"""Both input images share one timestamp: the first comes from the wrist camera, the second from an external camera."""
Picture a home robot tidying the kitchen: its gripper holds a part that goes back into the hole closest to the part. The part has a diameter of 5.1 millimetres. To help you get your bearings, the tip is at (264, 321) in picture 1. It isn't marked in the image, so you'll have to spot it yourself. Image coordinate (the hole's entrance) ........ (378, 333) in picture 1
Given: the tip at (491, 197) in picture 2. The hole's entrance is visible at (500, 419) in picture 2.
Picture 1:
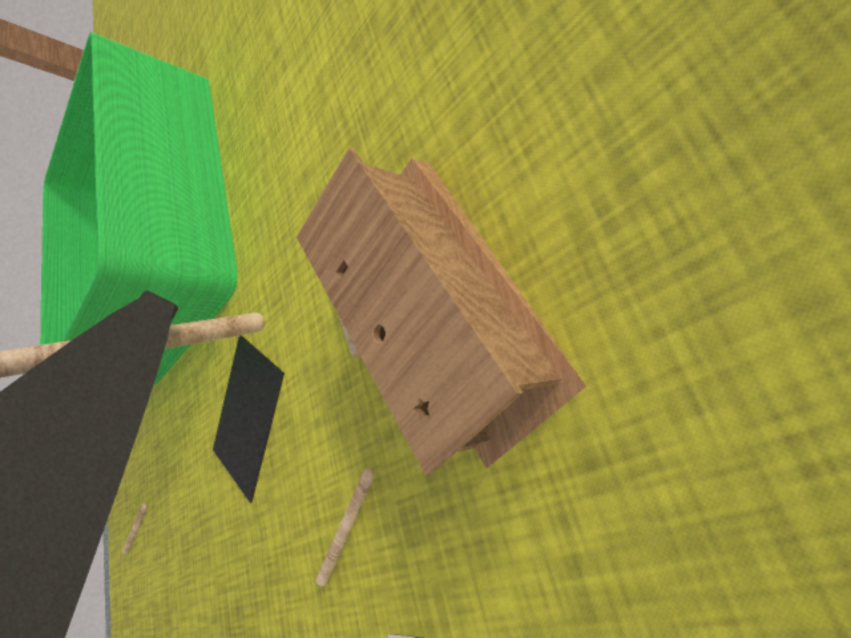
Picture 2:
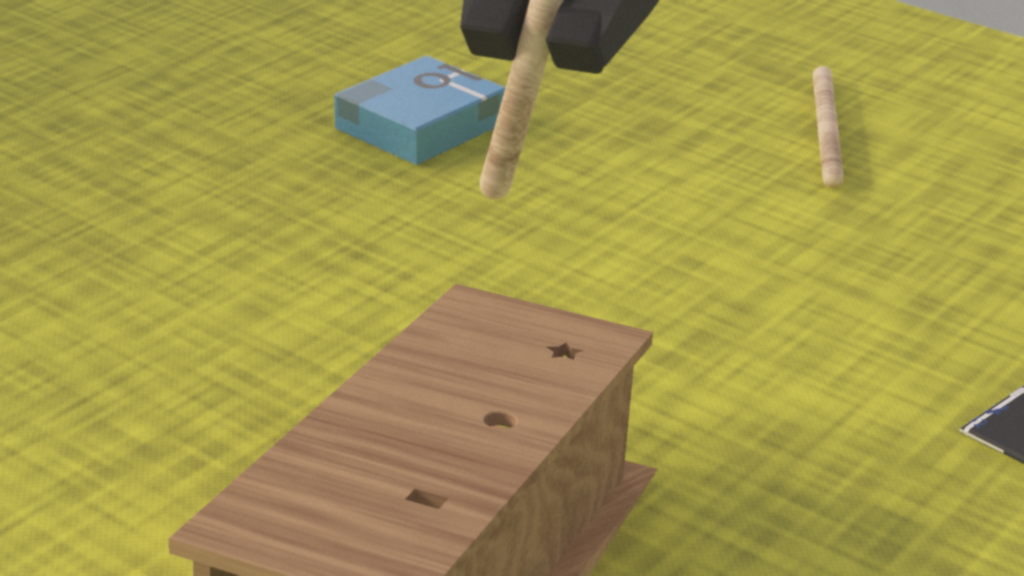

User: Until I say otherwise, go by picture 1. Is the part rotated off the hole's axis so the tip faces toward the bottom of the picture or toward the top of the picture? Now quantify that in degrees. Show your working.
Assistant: Tip at (264, 321)
50 mm back along its center line: (23, 360)
If it were straight, that would be at (23, 318)
The difference has a component of 43.0 px toward the bottom of the picture
At about 5.22 px/mm, that's 43.0 / 5.22 = 8.2 mm
Its back end leans asin(8.2 / 50) = 9° that way, so its tip points toward the top of the picture
Final answer: 9° up
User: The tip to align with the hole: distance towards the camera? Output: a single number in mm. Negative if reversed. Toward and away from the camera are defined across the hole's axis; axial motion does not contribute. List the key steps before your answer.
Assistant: Picture 1: tip at (264, 321), hole at (378, 333)
Picture 2: tip at (491, 197), hole at (500, 419)
Let g be the gap along the axis, d the offset away from picture 1's camera, and s the offset downward in picture 1
s ≈ -3.5 mm
In picture 1 it looks 29.4 mm out along the axis: 0.74 g + 0.68 d + 0.01 s = 29.4
In picture 2 it looks 35.5 mm out along the axis: 0.87 g - 0.44 d + 0.23 s = 35.5
Solving: g = 41.0 mm, d = -1.4 mm
Final answer: -1.4
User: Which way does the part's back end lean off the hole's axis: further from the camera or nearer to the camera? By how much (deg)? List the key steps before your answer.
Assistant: If it were straight, the part would be seen about 60° from end-on
It's seen about 66° from end-on
Its back end leans 66 - 60 = 6° further from the camera, so its tip points nearer to the camera
Final answer: 6° further
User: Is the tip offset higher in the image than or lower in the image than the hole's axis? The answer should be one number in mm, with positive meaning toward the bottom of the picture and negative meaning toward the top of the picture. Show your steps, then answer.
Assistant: Tip at (264, 321), hole at (378, 333)
Gap along the axis ≈ 41.1 mm
Pushed straight in, it lands at (381, 322)
Its miss has a component of 11.1 px toward the top of the picture
Scale that way ≈ 3.17 px/mm
Offset = 11.1 / 3.17 = 3.5 mm
Final answer: -3.5
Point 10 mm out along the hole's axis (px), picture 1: (354, 333)
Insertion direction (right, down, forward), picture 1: [0.68, 0.01, 0.73]
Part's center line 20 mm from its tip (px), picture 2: (523, 84)
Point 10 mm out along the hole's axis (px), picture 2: (503, 367)
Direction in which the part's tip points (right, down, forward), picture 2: [-0.25, 0.86, 0.45]
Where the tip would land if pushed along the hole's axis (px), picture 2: (478, 420)
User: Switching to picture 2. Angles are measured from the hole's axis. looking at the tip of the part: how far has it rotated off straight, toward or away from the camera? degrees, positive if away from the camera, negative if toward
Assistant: +2°
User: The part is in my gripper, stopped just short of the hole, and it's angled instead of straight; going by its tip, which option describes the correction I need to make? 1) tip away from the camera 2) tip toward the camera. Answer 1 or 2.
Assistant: 2
